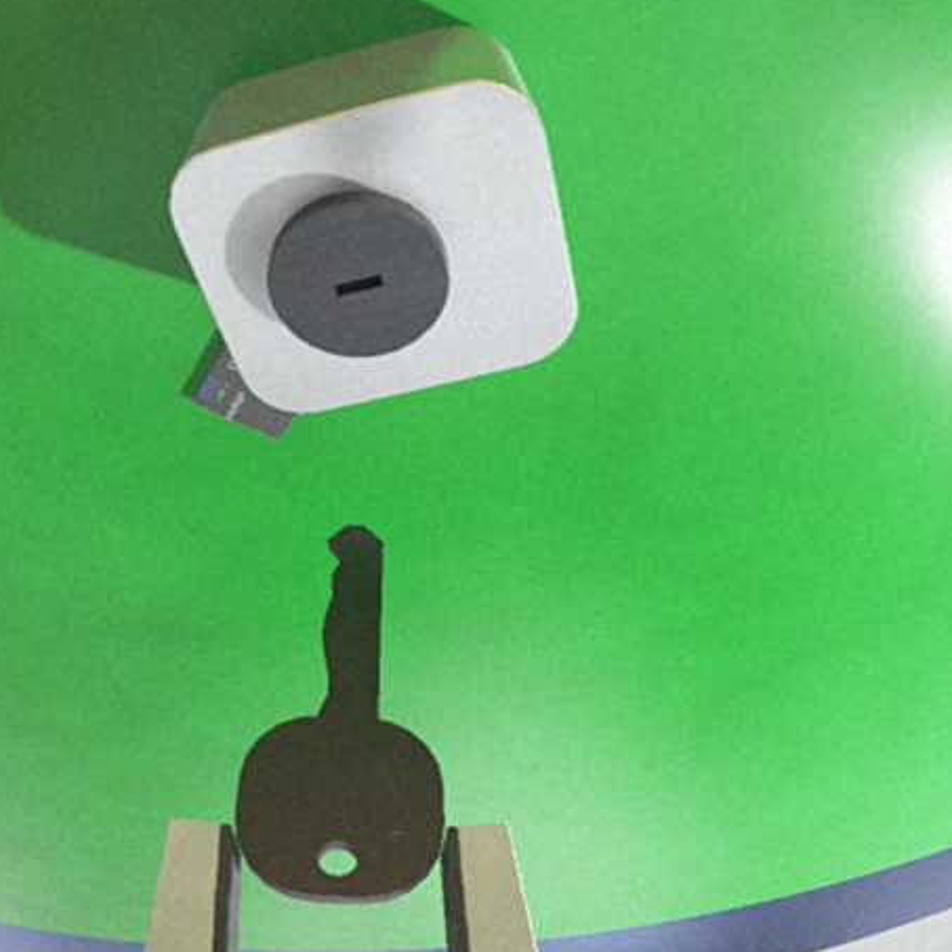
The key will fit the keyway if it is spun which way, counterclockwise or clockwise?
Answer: counterclockwise
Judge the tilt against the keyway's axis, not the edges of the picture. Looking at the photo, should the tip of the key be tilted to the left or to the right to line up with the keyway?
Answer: To the left.
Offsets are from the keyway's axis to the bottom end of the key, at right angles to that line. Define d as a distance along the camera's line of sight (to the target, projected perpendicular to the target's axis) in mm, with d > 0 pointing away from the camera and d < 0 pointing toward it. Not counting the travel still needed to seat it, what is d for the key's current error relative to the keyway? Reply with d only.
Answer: 12
